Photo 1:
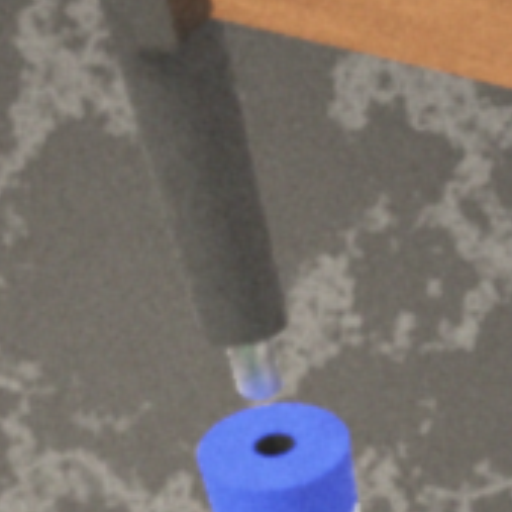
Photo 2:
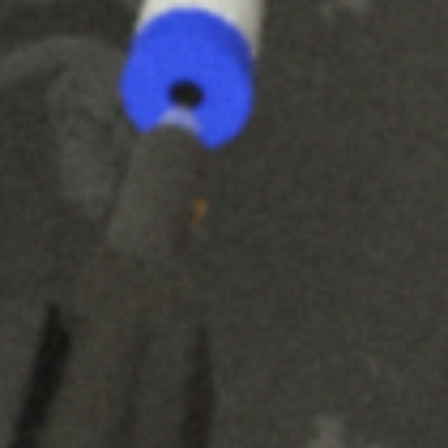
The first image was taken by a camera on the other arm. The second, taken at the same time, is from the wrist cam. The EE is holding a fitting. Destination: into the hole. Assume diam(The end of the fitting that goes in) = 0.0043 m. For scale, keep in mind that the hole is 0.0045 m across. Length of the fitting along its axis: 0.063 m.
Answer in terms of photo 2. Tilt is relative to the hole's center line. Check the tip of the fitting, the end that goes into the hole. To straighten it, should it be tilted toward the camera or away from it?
Toward the camera
